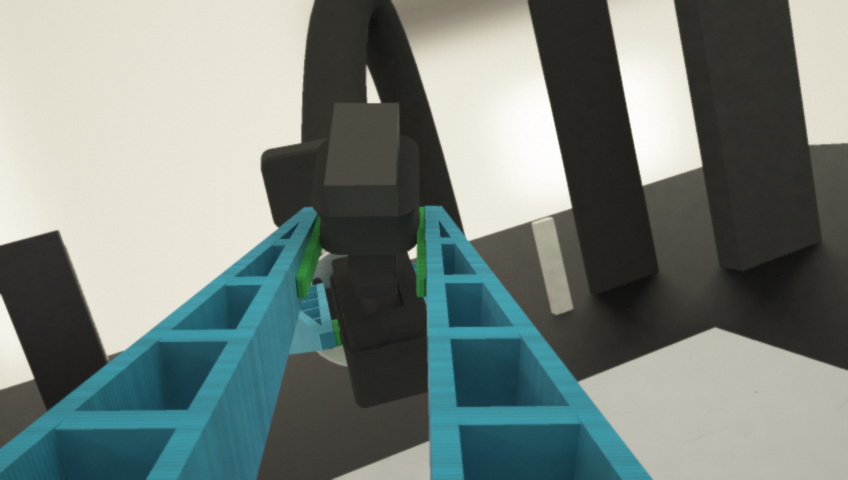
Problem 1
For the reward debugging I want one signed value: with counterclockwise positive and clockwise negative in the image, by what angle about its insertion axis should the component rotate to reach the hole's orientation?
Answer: 15.0°
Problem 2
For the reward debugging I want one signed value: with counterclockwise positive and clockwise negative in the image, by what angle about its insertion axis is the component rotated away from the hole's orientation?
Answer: -15.0°
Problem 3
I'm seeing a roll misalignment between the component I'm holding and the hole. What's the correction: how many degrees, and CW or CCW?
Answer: 15.0° CCW
